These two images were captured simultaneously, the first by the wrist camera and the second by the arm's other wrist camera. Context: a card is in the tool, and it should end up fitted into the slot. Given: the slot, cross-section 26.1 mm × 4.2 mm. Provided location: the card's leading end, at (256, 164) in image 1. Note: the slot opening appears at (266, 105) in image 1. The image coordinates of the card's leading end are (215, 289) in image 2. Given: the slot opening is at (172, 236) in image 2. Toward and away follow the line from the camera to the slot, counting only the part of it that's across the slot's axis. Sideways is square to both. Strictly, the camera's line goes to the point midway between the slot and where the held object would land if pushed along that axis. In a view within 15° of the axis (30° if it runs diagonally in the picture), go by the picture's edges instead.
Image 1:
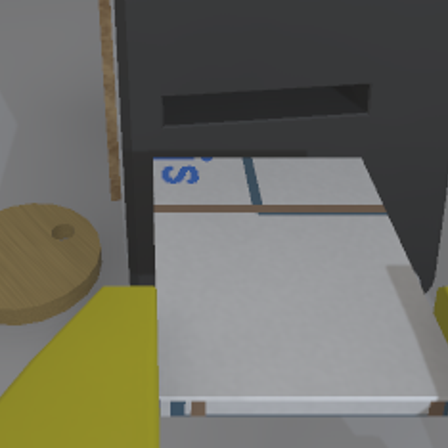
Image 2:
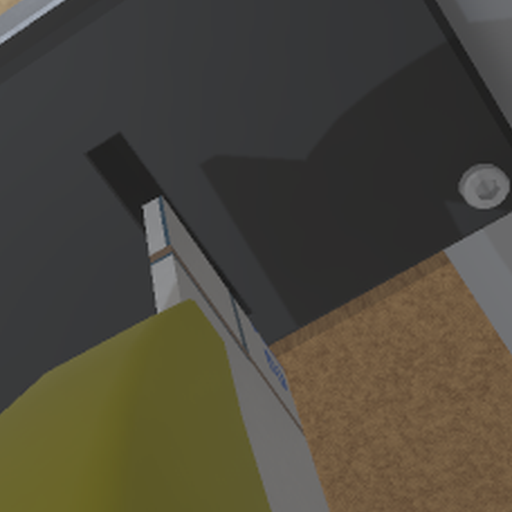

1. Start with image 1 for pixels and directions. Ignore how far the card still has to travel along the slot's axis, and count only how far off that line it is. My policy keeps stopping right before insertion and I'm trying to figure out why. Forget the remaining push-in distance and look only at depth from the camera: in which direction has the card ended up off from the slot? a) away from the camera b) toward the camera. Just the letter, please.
a
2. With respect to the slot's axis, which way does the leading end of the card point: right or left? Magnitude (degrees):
3° right
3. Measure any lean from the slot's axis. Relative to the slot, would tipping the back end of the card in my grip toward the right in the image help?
Yes
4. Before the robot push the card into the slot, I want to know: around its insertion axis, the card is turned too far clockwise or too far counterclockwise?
Too far clockwise
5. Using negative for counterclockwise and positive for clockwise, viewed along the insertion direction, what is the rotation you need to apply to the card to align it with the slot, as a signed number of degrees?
-2°
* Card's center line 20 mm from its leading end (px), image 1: (286, 292)
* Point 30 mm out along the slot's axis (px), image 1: (339, 278)
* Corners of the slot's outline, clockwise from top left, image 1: (163, 97), (370, 84), (367, 113), (164, 126)
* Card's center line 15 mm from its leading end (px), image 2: (241, 394)
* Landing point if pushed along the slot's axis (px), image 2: (206, 246)
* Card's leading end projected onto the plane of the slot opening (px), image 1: (242, 124)
